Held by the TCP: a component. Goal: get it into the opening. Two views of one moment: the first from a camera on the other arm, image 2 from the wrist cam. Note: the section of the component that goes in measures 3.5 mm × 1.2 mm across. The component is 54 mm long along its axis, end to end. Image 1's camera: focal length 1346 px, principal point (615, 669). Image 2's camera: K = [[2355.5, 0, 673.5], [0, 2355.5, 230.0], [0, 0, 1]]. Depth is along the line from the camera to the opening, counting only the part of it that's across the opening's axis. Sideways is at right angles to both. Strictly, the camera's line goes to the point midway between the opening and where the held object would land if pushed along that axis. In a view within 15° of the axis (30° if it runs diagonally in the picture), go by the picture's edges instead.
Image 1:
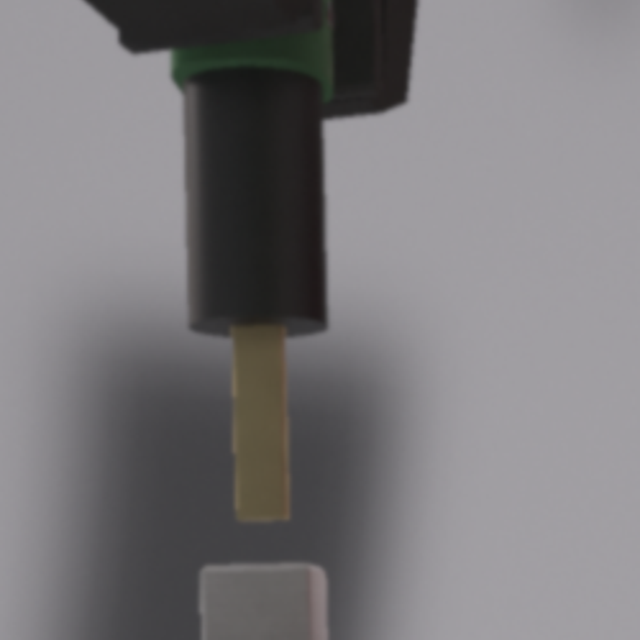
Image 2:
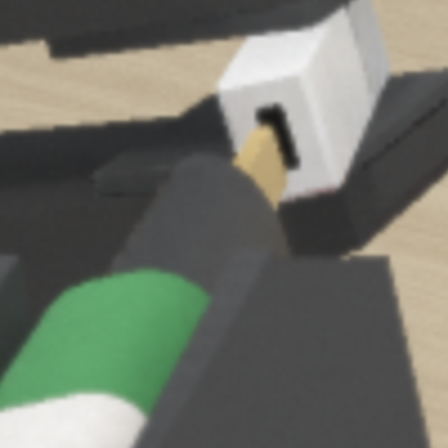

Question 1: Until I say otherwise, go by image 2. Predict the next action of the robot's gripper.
It's lined up and straight, so guide it straight in.
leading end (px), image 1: (263, 519)
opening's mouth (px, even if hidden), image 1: (264, 566)
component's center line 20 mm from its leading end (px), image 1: (256, 234)
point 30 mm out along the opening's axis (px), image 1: (253, 137)
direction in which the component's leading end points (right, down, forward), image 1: [0.02, 1.00, 0.00]
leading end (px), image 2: (269, 156)
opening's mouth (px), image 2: (277, 138)
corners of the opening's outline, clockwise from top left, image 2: (252, 108), (282, 101), (302, 168), (273, 174)
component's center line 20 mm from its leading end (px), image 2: (197, 296)
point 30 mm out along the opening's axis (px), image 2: (161, 356)
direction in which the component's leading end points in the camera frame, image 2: [0.01, -0.36, 0.93]
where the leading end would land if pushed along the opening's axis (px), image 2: (279, 137)
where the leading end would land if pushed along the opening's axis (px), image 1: (264, 566)
